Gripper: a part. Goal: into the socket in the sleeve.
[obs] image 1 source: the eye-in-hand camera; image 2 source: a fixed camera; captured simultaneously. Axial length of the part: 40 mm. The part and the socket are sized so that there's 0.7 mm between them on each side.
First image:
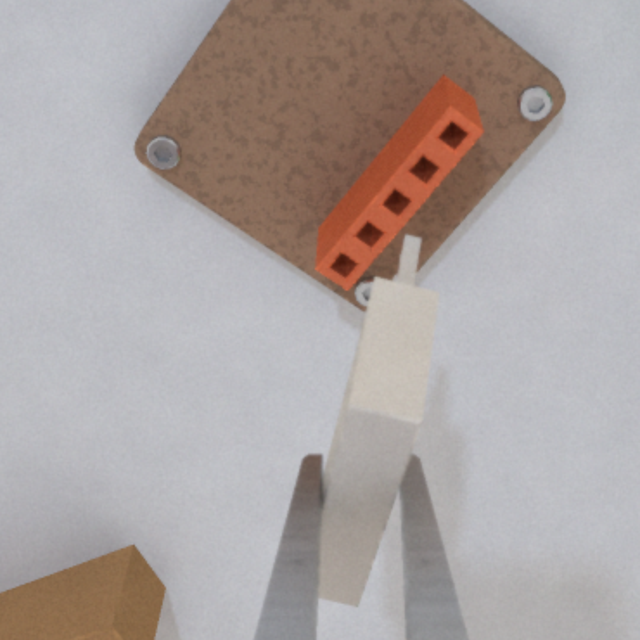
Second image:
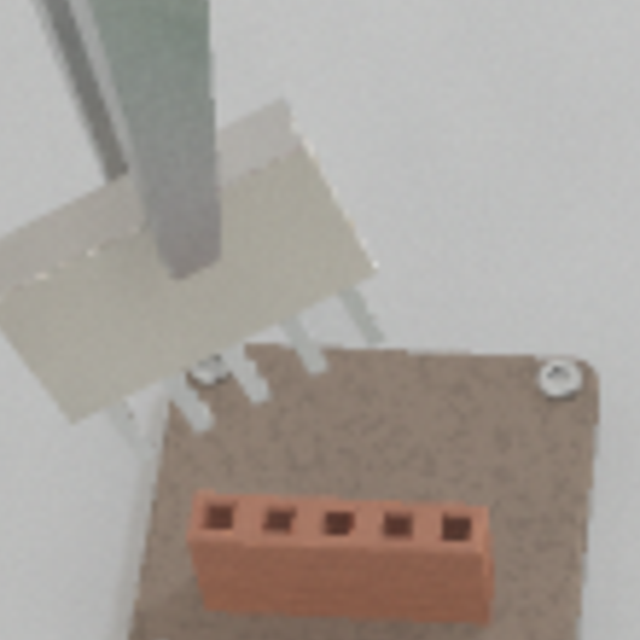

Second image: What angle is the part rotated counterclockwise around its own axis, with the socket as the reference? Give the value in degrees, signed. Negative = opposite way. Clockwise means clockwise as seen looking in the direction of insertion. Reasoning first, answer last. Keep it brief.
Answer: Across its leading end, its midline runs from (137, 455) to (383, 333)
Matched to the socket, that would run from (133, 407) to (390, 380)
So it's rolled about 26° counterclockwise
Final answer: 26
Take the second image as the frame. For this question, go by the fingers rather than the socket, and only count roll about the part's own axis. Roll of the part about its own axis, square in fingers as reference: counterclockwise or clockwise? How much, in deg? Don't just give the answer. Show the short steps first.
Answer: Across its leading end, its midline runs from (137, 455) to (383, 333)
Square in the fingers, that would run from (146, 472) to (373, 316)
So it's rolled about 11° clockwise
Final answer: clockwise, 11 degrees
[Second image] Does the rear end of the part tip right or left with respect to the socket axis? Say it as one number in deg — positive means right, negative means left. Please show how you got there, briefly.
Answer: Leading end at (260, 394)
30 mm back along its center line: (166, 250)
If it were straight, that would be at (227, 245)
The difference has a component of 61.8 px left
At about 8.65 px/mm, that's 61.8 / 8.65 = 7.1 mm
Its rear end leans asin(7.1 / 30) = 14° that way, so its leading end points right
Final answer: -14
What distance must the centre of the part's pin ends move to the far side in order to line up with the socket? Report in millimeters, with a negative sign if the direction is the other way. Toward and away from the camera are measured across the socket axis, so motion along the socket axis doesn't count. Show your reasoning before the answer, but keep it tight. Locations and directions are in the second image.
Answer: The second image: leading end at (260, 394), socket at (336, 521)
The first image: leading end at (389, 320), socket at (396, 204)
Let g be the gap along the axis, d the offset away from the second image's camera, and s the offset to the right in the second image
s ≈ -6.3 mm
In the second image it looks 17.3 mm out along the axis: 0.55 g + 0.83 d + 0.01 s = 17.3
In the first image it looks 18.1 mm out along the axis: 0.4 g - 0.39 d - 0.83 s = 18.1
Solving: g = 31.9 mm, d = -0.2 mm
Final answer: 0.2
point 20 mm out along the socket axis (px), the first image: (400, 252)
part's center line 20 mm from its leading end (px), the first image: (373, 410)
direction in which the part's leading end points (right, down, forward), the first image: [0.14, -0.67, 0.73]
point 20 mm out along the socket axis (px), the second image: (320, 436)
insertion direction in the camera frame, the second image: [-0.01, 0.51, 0.86]
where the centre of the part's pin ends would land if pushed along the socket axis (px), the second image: (291, 532)
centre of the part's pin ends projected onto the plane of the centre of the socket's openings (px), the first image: (385, 234)
